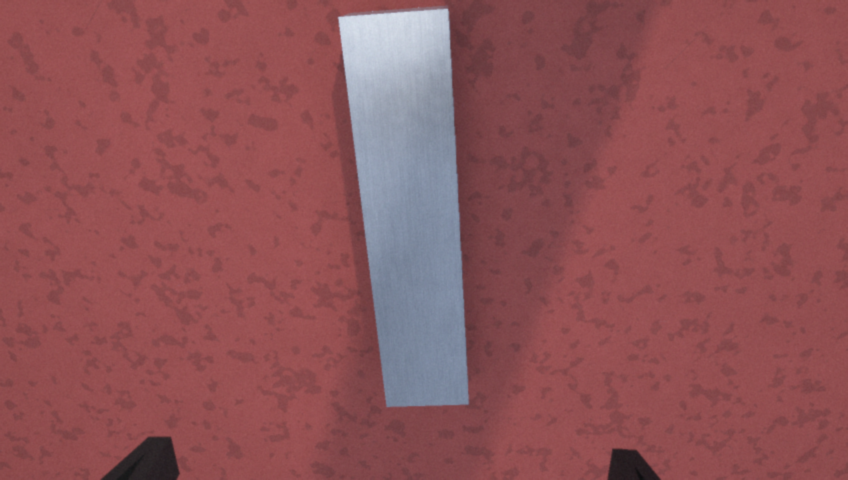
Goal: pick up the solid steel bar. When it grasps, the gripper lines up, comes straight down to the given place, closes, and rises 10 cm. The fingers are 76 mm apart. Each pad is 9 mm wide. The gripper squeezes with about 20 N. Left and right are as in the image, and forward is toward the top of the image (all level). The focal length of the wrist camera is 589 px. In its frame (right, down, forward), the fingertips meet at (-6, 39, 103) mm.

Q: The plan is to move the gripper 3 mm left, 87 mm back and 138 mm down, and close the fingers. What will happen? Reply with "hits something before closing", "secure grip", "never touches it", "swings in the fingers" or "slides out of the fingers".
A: swings in the fingers
